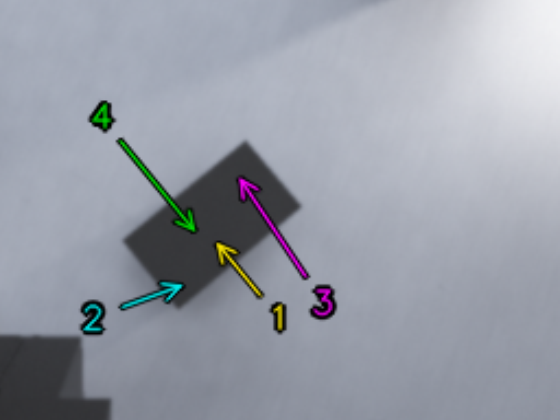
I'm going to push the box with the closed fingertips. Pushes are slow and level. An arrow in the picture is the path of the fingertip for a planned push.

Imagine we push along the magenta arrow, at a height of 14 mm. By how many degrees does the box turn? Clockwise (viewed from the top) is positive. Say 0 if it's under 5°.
-50

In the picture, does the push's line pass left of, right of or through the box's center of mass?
Right of it

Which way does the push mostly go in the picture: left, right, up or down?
up
